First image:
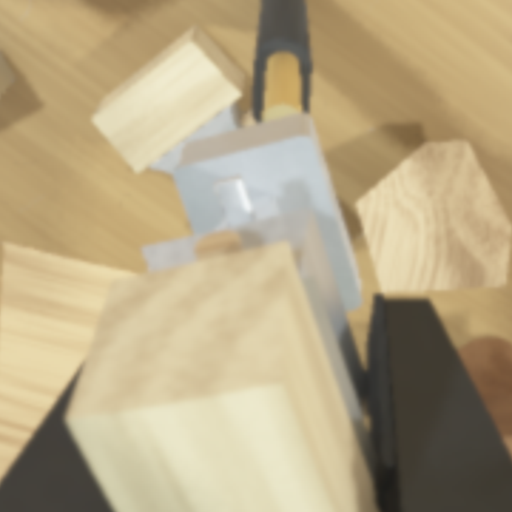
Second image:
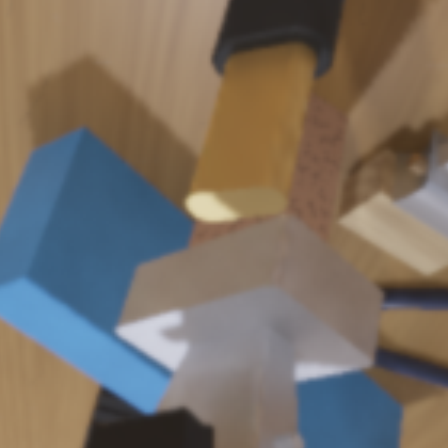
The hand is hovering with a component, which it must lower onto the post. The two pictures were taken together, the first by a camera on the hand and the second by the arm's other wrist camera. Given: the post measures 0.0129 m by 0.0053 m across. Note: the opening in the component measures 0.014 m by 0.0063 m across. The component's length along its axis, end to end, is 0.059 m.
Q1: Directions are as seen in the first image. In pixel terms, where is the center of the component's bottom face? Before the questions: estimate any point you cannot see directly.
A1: [272, 211]
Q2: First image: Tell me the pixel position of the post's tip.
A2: [281, 147]
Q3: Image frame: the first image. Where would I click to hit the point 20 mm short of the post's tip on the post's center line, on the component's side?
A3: [280, 214]
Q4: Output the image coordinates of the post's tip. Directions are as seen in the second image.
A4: [236, 204]
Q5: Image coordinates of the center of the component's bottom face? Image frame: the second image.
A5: [256, 279]
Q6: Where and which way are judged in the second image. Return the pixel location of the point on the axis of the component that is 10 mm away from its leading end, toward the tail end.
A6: [237, 357]
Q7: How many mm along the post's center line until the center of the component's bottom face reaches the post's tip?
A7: 10.8 mm
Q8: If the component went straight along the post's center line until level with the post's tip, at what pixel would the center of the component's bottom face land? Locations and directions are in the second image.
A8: [272, 205]
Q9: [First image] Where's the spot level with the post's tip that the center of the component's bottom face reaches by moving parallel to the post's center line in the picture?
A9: [273, 176]
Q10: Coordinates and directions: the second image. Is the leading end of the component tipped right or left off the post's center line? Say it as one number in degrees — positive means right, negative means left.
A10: +1
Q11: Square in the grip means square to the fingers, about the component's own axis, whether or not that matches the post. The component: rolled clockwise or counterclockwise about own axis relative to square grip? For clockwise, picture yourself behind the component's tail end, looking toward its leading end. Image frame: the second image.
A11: counterclockwise
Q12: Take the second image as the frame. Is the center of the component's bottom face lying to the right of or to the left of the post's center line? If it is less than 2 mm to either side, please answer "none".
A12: right
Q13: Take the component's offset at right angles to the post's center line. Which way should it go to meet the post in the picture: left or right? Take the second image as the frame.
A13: Left
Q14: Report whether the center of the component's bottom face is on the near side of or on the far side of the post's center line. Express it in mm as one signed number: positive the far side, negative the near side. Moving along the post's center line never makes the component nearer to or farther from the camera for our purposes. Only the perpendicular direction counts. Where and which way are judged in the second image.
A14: -1.5
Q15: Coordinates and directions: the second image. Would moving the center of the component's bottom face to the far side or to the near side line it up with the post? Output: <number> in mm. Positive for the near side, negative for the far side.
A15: -1.5
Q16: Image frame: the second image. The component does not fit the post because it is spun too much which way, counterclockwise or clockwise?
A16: counterclockwise
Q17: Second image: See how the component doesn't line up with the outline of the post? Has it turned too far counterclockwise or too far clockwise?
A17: counterclockwise
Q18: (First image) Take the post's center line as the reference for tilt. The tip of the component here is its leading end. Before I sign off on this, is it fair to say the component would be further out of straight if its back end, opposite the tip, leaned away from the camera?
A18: No
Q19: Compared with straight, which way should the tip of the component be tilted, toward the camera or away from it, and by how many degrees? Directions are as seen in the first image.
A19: Toward the camera, 2°
